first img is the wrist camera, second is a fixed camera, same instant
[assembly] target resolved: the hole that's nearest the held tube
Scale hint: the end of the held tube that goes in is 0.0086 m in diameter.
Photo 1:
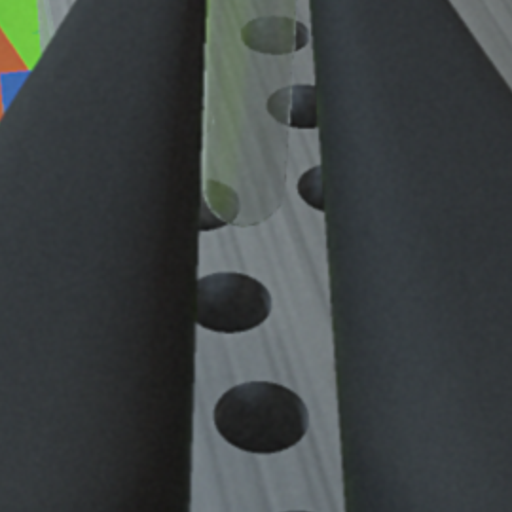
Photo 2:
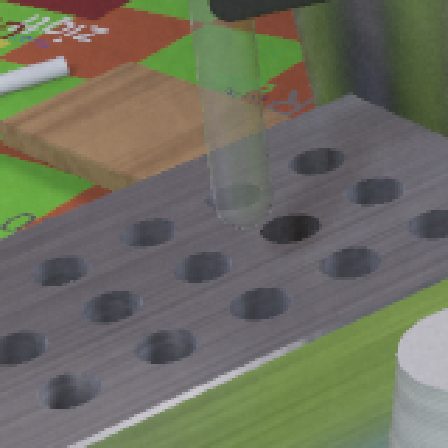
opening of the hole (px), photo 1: (228, 301)
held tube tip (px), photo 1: (242, 215)
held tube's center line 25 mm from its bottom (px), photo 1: (251, 24)
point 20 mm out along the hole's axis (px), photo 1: (228, 158)
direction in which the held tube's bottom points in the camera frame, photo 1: [0.02, 0.82, 0.57]
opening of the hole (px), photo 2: (260, 303)
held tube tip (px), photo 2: (246, 225)
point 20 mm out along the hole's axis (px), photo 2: (242, 182)
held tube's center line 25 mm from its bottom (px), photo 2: (226, 60)
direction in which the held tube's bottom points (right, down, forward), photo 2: [0.13, 0.81, 0.58]
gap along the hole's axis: 12.5 mm
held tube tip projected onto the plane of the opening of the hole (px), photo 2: (257, 299)
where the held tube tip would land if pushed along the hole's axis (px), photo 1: (241, 302)
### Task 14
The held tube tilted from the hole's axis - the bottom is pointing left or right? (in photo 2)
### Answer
left
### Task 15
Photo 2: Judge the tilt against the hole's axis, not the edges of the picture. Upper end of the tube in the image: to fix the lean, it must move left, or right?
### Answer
left
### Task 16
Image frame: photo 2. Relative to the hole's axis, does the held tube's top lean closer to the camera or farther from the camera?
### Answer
farther
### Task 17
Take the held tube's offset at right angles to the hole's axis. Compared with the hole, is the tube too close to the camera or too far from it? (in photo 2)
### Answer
Too far
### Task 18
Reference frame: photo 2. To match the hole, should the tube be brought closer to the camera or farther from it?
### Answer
Closer
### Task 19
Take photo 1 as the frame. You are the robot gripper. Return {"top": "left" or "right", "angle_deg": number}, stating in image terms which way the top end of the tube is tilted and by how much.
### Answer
{"top": "right", "angle_deg": 2}
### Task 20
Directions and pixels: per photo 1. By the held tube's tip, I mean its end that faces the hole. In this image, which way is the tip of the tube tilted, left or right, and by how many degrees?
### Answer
Left, 2 degrees
